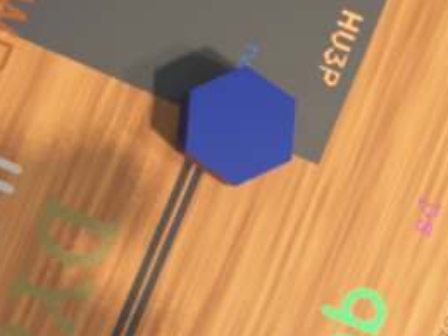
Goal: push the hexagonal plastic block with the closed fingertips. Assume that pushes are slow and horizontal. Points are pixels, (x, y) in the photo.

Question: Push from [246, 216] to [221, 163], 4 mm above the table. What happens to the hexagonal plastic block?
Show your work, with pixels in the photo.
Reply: In the photo, it goes mostly up.
The center of mass is at [234, 126].
The push's line passes left of the center of mass.
Pushing up, left of the center of mass, turns it clockwise.
Answer: It slides, and turns clockwise by about 20° (seen from above).
